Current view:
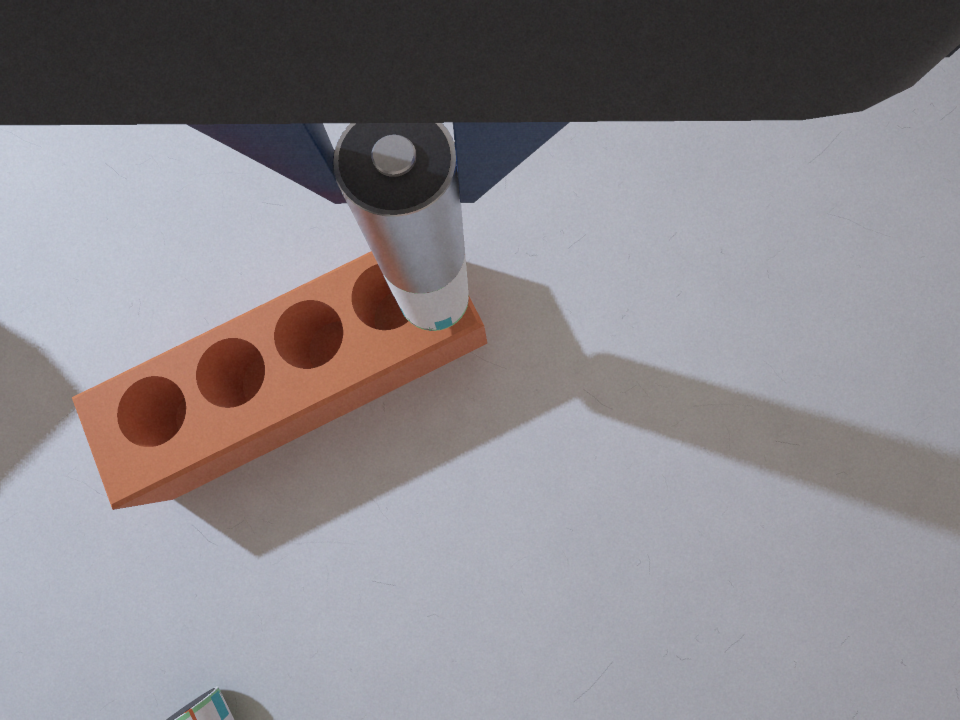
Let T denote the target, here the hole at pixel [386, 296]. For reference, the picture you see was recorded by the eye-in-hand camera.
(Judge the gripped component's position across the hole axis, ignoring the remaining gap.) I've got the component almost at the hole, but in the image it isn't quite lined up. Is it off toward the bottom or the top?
bottom
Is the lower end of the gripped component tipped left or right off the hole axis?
left
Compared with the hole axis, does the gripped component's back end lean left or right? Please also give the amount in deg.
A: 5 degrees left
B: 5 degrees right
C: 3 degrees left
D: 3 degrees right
D
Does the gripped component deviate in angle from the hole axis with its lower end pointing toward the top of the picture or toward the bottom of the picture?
down
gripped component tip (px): (434, 297)
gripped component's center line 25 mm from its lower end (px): (424, 264)
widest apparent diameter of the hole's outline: 70 px
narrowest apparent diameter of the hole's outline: 67 px
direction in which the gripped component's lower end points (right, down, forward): [0.00, 0.20, 0.98]
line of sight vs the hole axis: 21 degrees
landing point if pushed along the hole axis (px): (438, 305)
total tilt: 4 degrees
